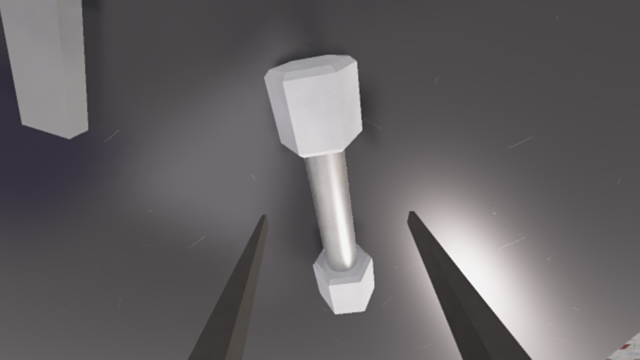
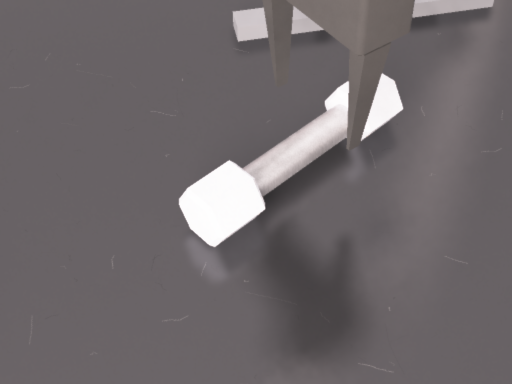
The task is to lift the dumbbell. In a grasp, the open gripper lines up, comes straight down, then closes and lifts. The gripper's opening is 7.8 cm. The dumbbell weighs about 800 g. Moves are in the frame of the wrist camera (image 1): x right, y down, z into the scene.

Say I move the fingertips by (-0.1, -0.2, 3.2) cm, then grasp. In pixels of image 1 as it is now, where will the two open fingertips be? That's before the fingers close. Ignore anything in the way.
(275, 209) and (390, 206)

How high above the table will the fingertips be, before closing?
1.9 cm

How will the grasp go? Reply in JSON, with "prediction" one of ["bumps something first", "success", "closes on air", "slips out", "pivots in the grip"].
{"prediction": "success"}
